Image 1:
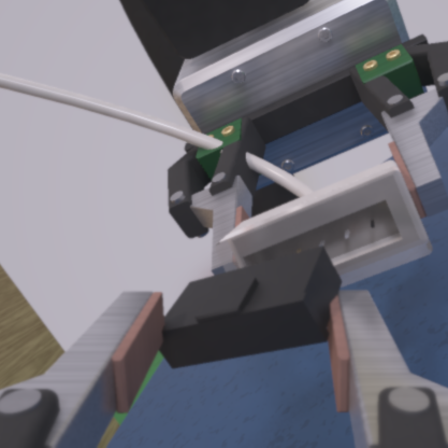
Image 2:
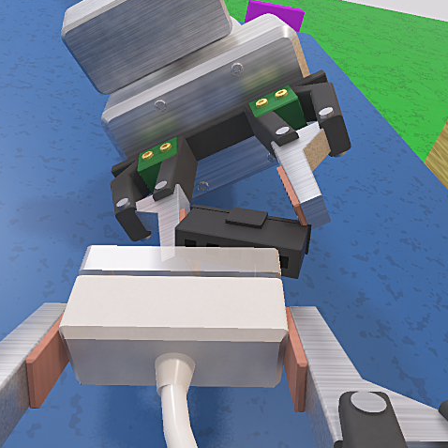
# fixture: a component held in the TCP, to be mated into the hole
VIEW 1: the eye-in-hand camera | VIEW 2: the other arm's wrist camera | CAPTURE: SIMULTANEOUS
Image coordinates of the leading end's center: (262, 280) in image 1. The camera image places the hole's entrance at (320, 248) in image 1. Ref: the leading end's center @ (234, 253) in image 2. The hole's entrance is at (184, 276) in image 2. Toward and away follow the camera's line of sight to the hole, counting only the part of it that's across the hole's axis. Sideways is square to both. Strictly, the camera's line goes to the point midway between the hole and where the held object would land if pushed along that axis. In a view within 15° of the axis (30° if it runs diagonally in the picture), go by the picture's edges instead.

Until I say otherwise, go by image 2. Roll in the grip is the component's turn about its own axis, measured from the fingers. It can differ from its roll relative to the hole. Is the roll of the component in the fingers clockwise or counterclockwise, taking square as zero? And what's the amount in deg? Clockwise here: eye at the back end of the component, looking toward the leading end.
counterclockwise, 28°
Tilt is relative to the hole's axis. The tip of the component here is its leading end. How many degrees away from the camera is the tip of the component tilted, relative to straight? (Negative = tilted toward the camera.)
-14°
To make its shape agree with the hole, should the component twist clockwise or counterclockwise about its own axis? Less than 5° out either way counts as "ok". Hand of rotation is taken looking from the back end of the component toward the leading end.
ok
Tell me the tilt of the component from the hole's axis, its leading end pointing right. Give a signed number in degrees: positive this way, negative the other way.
-17
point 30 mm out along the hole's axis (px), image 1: (302, 297)
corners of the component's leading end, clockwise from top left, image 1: (190, 281), (323, 244), (342, 280), (210, 311)
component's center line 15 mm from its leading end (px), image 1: (234, 332)
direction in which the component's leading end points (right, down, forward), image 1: [0.29, -0.47, 0.84]
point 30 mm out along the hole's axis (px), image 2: (192, 201)
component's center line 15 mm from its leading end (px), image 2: (248, 229)
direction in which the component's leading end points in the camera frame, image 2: [-0.28, 0.39, -0.87]
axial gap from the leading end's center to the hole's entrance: 8.2 mm
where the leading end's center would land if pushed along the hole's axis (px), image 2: (235, 277)
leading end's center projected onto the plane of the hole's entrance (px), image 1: (269, 268)
